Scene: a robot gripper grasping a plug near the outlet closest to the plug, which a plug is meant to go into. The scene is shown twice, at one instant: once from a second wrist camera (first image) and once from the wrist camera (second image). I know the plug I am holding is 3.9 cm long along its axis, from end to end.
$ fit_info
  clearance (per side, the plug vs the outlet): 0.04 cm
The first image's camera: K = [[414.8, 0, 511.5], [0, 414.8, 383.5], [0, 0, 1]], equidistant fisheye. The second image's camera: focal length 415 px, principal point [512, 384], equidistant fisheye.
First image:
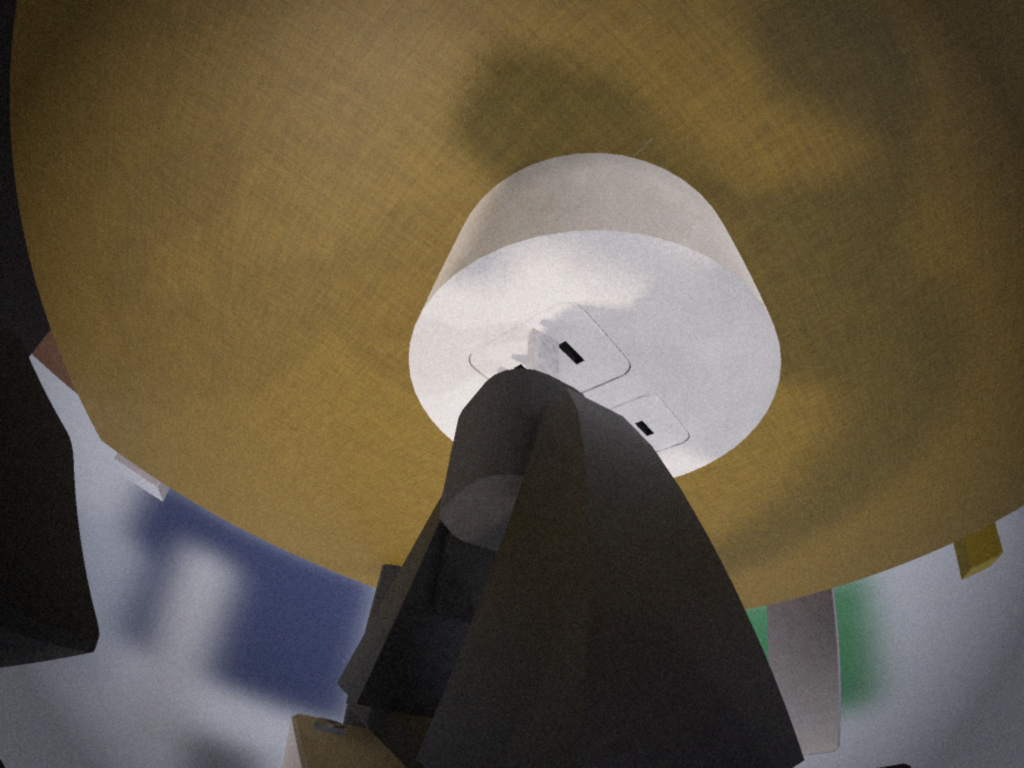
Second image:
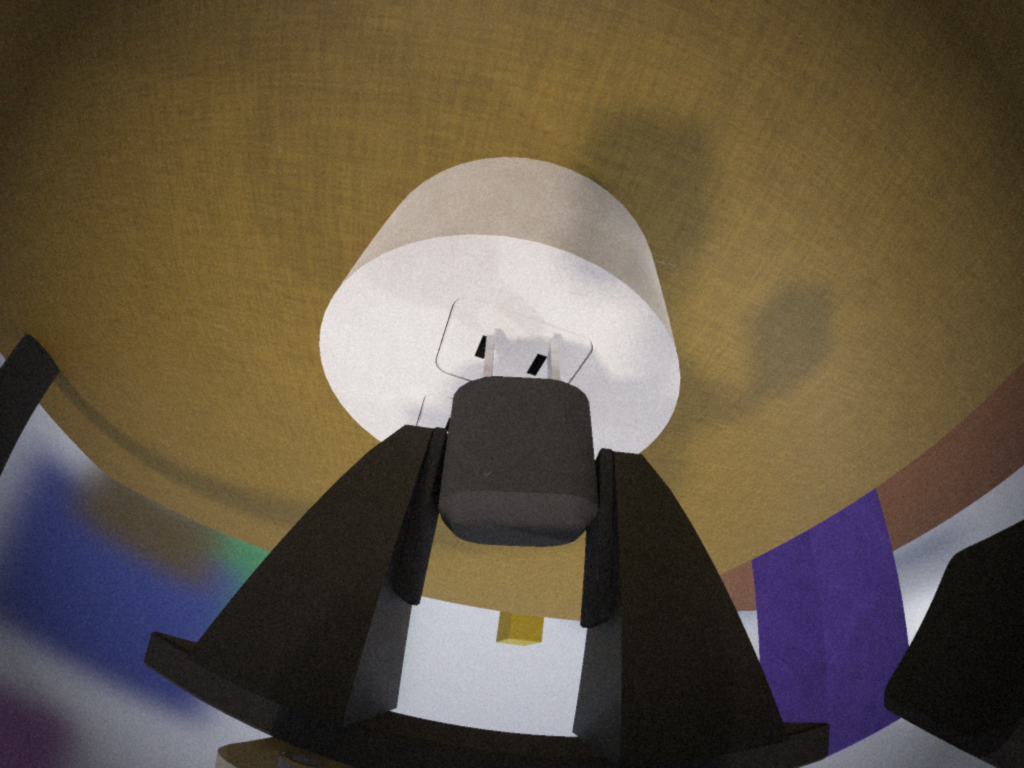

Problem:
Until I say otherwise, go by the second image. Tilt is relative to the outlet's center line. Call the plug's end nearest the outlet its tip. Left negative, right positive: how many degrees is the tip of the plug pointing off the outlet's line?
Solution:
-5°
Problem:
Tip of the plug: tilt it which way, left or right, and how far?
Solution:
5° to the right
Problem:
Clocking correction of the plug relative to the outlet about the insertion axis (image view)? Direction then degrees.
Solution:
CW 17 deg
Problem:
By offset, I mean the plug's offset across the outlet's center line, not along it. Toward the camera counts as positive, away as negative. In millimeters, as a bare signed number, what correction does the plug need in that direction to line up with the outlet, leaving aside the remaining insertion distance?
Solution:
-6.9
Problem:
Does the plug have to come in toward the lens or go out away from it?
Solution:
out
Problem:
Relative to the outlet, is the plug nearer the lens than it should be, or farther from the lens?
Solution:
Nearer
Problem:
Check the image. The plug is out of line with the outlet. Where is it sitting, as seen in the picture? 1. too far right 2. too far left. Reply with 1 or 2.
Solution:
1
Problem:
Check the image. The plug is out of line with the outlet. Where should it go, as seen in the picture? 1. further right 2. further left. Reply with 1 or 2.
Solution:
2
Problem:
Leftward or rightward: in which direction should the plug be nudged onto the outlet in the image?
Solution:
Leftward
